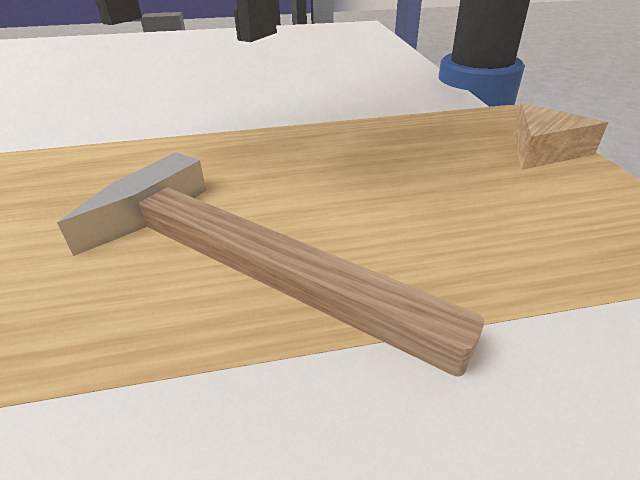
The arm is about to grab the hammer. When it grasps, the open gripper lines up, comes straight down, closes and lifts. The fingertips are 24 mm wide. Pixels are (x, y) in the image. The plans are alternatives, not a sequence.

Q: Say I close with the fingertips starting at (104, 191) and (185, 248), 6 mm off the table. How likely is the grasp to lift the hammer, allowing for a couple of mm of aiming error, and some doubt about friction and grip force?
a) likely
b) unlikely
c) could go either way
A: b

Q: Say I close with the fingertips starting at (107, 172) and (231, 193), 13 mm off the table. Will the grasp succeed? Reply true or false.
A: true

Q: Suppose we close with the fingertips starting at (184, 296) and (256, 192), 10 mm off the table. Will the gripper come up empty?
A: No.

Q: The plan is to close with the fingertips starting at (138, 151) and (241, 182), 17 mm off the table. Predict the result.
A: It's held firmly, and lifts cleanly.

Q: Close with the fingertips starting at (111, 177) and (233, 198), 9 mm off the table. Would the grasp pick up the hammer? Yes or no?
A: Yes

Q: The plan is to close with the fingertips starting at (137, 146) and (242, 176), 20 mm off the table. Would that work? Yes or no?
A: Yes

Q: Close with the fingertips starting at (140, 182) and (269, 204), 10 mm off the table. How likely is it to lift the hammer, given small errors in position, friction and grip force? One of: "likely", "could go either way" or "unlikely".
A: likely
